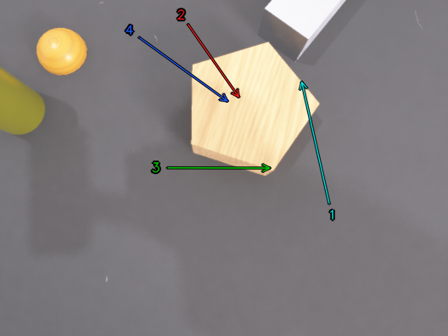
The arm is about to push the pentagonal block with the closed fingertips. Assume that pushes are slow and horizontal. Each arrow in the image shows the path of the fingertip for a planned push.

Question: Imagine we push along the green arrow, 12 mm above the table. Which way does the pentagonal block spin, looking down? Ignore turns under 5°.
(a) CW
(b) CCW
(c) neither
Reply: b
